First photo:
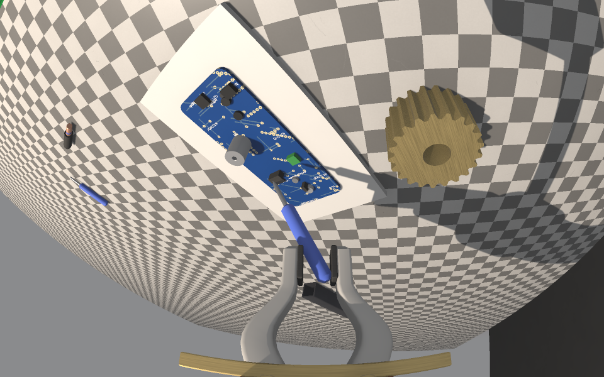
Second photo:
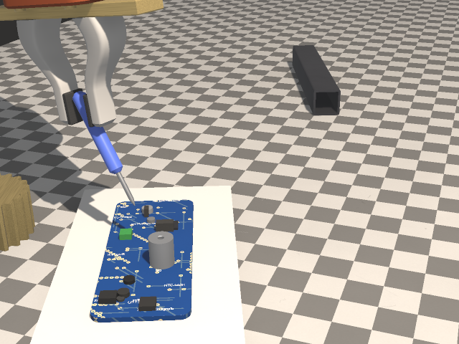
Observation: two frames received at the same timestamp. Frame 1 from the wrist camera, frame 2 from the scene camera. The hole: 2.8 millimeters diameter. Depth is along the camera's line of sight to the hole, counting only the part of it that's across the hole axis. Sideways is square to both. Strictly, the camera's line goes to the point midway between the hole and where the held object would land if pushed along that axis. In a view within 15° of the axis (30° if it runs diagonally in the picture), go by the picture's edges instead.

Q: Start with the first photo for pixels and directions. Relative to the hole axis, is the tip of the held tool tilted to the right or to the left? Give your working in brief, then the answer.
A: Tip at (273,181)
50 mm back along its center line: (316,261)
If it were straight, that would be at (248,267)
The difference has a component of 60.6 px to the right
At about 2.25 px/mm, that's 60.6 / 2.25 = 26.9 mm
Its back end leans asin(26.9 / 50) = 33° that way, so its tip points to the left
=> Left
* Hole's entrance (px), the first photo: (234,158)
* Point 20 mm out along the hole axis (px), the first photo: (222,186)
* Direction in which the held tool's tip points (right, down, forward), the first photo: [-0.43, -0.72, 0.55]
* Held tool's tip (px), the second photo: (134,205)
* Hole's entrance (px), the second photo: (160,237)
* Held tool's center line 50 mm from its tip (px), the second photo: (87,112)
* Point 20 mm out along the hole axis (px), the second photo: (158,198)
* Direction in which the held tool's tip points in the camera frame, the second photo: [0.45, 0.89, 0.01]
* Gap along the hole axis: 6.3 mm
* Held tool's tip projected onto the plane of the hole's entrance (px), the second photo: (135,217)
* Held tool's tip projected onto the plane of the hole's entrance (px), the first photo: (275,172)

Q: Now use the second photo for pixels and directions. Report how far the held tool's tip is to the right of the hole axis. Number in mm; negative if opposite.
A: -10.9

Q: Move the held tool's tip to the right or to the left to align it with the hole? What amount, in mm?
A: Right, 10.9 mm
